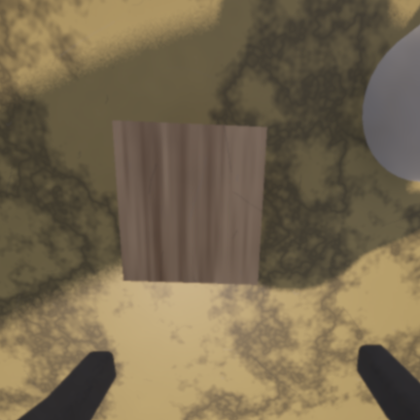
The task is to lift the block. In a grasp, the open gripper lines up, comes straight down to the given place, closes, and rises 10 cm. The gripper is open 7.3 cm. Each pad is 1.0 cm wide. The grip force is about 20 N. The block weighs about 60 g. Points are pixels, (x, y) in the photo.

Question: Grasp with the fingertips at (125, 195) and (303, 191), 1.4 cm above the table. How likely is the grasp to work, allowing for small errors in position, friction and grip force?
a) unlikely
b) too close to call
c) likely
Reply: c
